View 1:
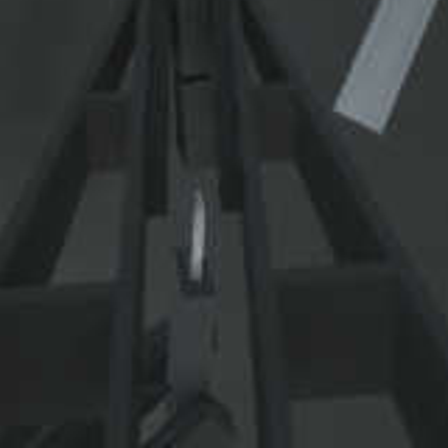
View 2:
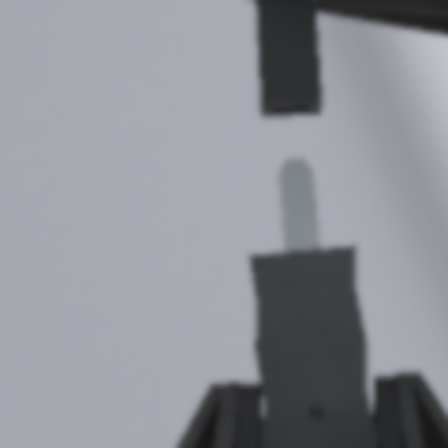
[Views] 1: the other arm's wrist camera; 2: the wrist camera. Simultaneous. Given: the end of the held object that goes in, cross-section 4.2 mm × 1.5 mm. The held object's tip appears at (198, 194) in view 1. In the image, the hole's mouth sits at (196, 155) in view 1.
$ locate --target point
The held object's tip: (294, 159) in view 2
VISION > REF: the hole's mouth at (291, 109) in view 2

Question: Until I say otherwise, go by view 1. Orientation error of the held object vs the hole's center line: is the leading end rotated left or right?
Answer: Right

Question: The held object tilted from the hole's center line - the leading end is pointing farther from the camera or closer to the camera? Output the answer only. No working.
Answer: Farther

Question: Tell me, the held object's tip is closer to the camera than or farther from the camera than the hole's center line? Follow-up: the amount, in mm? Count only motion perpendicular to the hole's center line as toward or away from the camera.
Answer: 0.0 mm

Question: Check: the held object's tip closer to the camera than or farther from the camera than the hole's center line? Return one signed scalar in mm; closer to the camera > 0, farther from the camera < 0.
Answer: 0.0

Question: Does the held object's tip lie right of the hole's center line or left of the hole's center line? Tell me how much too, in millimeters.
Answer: 0.0 mm

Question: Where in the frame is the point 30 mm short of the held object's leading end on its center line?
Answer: (187, 375)

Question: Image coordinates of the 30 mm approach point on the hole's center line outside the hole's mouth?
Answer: (206, 333)

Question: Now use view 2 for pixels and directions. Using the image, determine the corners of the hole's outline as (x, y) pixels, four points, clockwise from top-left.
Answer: (273, 107), (310, 106), (309, 111), (272, 113)

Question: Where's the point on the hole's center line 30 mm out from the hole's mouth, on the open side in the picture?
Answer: (306, 355)

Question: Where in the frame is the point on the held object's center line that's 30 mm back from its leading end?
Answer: (316, 405)

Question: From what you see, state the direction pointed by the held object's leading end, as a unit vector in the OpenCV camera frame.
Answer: [-0.13, -0.89, 0.44]

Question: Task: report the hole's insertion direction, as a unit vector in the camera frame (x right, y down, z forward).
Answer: [-0.10, -0.93, 0.34]

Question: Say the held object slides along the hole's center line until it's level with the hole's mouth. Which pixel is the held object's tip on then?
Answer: (291, 109)

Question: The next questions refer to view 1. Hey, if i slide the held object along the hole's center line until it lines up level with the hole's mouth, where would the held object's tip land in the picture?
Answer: (196, 155)
